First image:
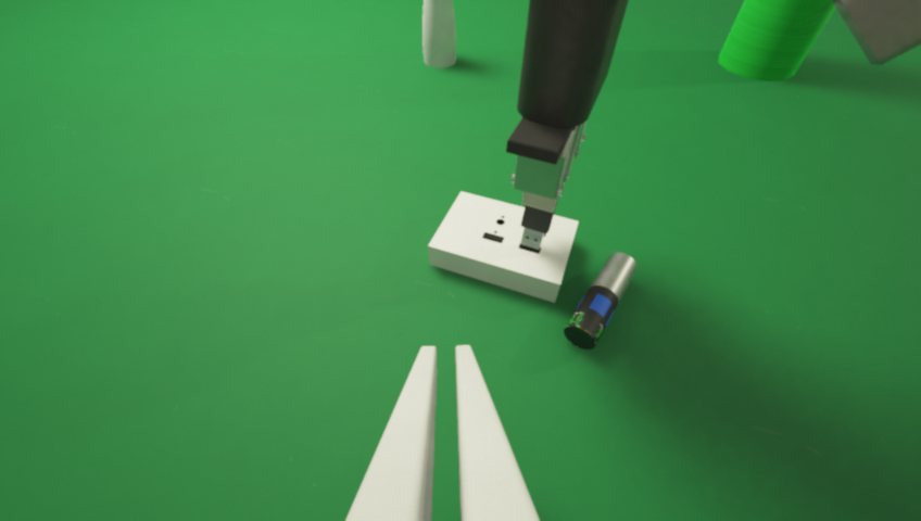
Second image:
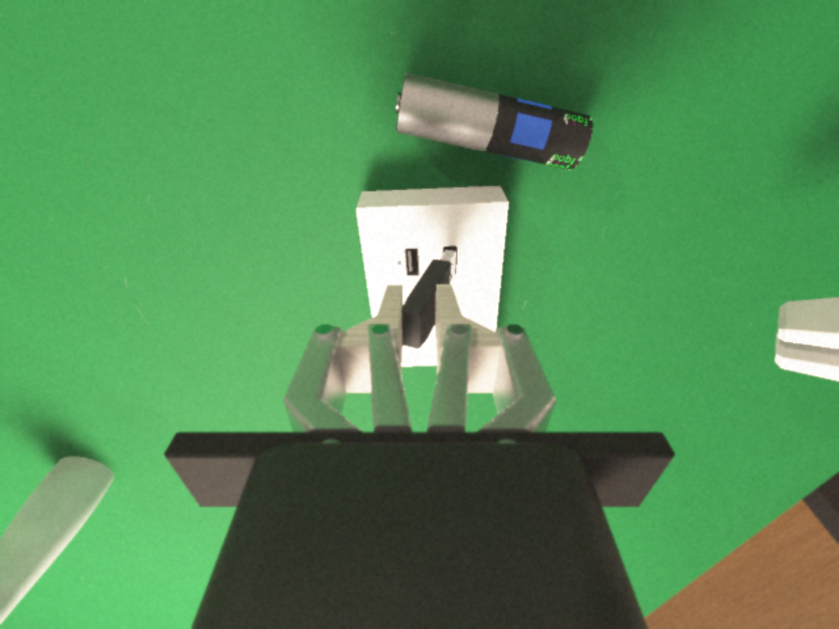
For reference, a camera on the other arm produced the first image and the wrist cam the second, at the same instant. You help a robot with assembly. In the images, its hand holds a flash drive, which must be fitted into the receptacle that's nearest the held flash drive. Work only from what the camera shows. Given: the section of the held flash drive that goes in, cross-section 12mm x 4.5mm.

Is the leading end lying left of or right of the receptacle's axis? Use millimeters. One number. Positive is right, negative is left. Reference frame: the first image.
0.0
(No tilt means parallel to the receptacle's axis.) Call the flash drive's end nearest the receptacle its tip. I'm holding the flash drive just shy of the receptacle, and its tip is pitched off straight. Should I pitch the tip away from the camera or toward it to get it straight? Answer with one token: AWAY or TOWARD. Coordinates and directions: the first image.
AWAY
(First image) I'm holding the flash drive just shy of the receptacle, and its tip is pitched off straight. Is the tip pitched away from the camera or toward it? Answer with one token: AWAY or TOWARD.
TOWARD
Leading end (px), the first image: [530, 245]
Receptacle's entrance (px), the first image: [529, 247]
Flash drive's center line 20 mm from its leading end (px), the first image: [537, 216]
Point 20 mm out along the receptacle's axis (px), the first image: [534, 224]
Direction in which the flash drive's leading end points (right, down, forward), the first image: [-0.14, 0.85, 0.51]
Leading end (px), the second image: [450, 263]
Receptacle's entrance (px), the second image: [449, 260]
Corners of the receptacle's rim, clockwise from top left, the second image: [444, 247], [455, 247], [455, 273], [444, 274]
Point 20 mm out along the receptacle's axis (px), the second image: [453, 287]
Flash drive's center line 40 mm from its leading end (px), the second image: [415, 321]
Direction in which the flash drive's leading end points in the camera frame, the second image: [0.34, -0.57, 0.75]
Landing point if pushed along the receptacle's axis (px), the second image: [449, 260]
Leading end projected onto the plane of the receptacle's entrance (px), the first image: [529, 247]
